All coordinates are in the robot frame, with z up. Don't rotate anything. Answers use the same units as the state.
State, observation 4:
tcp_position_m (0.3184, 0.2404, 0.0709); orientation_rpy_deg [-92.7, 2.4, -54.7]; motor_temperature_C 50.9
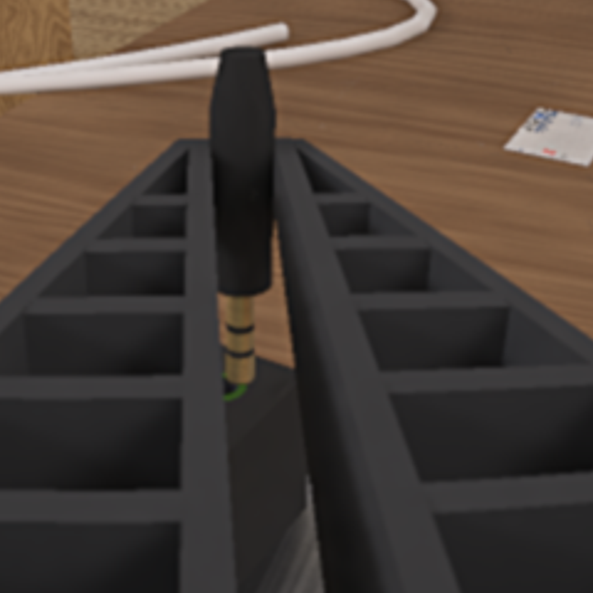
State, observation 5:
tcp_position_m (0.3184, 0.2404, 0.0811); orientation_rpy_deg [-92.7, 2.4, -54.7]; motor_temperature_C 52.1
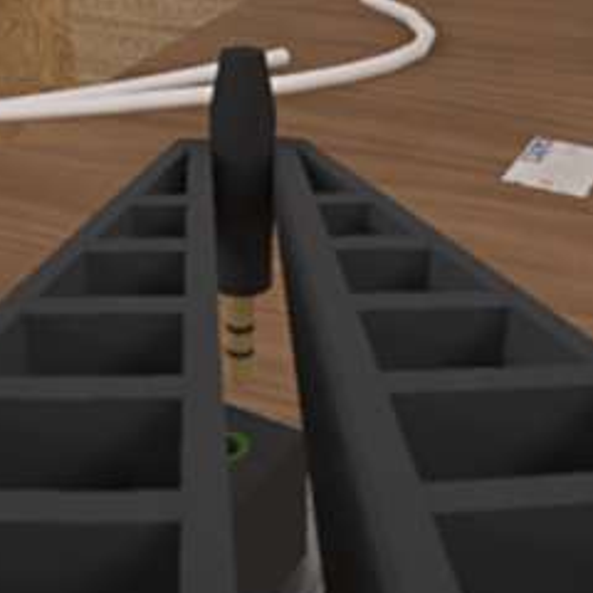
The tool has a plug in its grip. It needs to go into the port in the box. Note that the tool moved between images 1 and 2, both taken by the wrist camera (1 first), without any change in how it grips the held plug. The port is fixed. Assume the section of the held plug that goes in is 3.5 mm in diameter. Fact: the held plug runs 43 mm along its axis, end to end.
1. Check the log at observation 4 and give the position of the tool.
(0.3184, 0.2404, 0.0709)
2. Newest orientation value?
[-92.7, 2.4, -54.7]
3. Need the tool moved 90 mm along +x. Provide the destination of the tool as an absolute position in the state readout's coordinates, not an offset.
(0.4084, 0.2404, 0.0811)
